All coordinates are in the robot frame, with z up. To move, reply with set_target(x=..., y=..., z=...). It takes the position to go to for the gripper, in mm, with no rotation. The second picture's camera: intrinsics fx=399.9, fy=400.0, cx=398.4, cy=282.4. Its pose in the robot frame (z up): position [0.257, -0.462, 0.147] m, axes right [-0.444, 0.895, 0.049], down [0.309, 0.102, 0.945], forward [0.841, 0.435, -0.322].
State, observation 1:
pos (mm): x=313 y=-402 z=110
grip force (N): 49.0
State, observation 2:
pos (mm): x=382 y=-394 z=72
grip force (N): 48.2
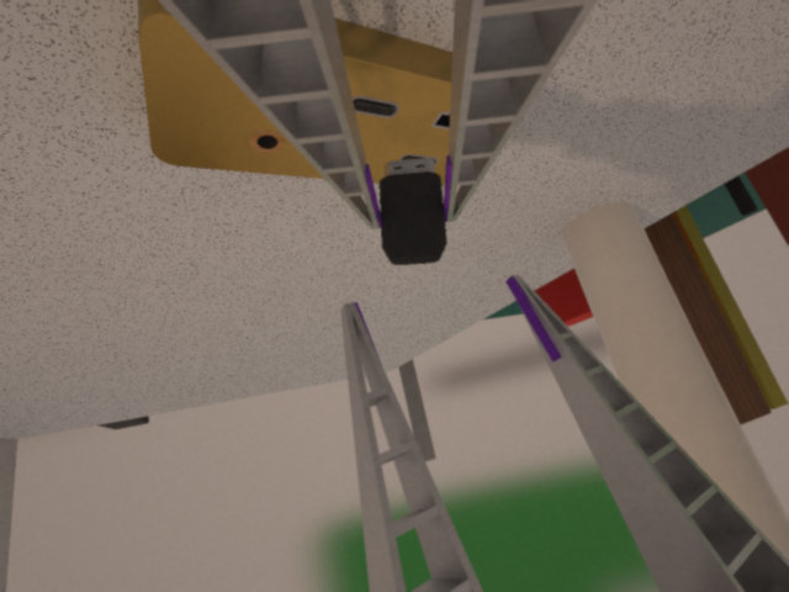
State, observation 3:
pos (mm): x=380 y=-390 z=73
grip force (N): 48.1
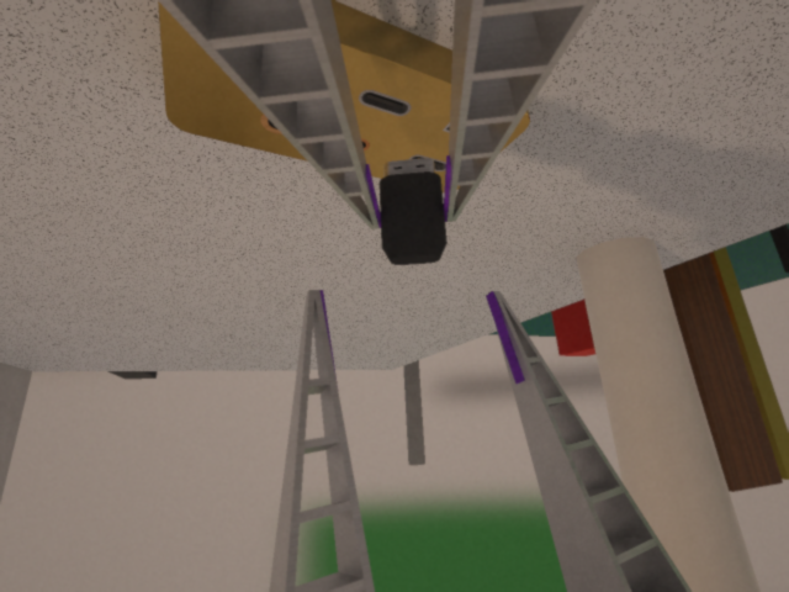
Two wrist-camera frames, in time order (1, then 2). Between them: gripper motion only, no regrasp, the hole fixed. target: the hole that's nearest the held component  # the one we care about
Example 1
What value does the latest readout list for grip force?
48.1 N
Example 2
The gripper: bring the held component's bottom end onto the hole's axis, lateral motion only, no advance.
set_target(x=382, y=-398, z=73)
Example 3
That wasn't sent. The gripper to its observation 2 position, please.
set_target(x=382, y=-394, z=72)
